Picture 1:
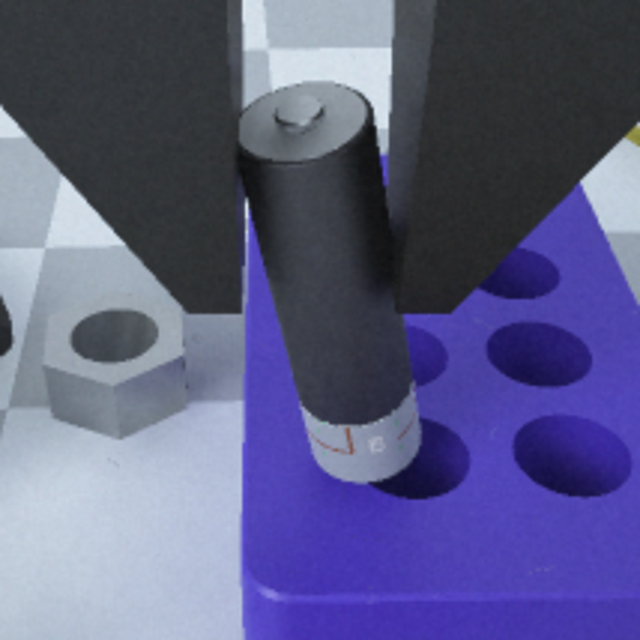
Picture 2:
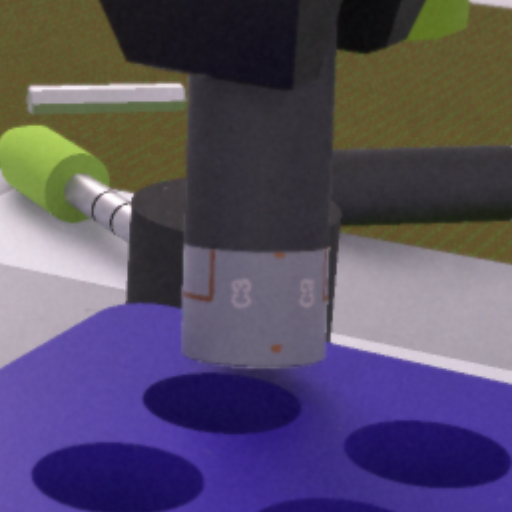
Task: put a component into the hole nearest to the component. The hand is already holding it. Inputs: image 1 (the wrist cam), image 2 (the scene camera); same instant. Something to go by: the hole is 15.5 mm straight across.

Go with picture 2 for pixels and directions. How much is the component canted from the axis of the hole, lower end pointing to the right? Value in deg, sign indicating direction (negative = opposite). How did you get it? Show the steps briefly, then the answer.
Lower end at [252, 358]
20 mm back along its center line: [259, 157]
If it were straight, that would be at [266, 164]
The difference has a component of 8.0 px to the left
At about 10.33 px/mm, that's 8.0 / 10.33 = 0.8 mm
Its rear end leans asin(0.8 / 20) = 2° that way, so its lower end points to the right
So: 2

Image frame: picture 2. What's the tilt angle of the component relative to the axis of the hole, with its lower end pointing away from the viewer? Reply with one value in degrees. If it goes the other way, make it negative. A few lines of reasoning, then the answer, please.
If it were straight, the component would be seen about 69° from end-on
It's seen about 81° from end-on
Its rear end leans 81 - 69 = 12° away from the viewer, so its lower end points toward the viewer
So: -12

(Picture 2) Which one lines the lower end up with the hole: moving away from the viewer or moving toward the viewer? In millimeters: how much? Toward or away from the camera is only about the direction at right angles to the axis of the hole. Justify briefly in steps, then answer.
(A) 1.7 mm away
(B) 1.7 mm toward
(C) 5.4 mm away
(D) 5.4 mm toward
Picture 2: lower end at [252, 358], hole at [221, 402]
Picture 1: lower end at [366, 439], hole at [411, 455]
Let g be the gap along the axis, d the offset away from picture 2's camera, and s the offset to the right in picture 2
s ≈ 2.7 mm
In picture 2 it looks 4.6 mm out along the axis: 0.93 g + 0.38 d = 4.6
In picture 1 it looks -6.0 mm across the axis (right is positive): -0.83 d - 0.56 s = -6.0
Solving: g = 2.7 mm, d = 5.4 mm
So: D

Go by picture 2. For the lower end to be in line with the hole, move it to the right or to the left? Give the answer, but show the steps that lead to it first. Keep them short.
Lower end at [252, 358], hole at [221, 402]
Gap along the axis ≈ 2.7 mm
Pushed straight in, it lands at [251, 383]
Its miss has a component of 27.8 px to the right
Scale that way ≈ 10.18 px/mm
Offset = 27.8 / 10.18 = 2.7 mm
So: left

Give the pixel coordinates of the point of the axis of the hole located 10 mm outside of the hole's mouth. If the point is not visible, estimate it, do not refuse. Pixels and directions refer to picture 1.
[416, 398]

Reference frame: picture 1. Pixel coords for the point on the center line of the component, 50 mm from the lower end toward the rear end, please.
[301, 120]

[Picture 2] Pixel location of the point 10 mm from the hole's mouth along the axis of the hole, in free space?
[228, 306]

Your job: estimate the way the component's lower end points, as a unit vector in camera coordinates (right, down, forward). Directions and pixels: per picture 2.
[-0.02, 0.99, 0.12]

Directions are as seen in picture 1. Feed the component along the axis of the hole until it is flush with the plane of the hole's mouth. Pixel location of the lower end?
[365, 454]
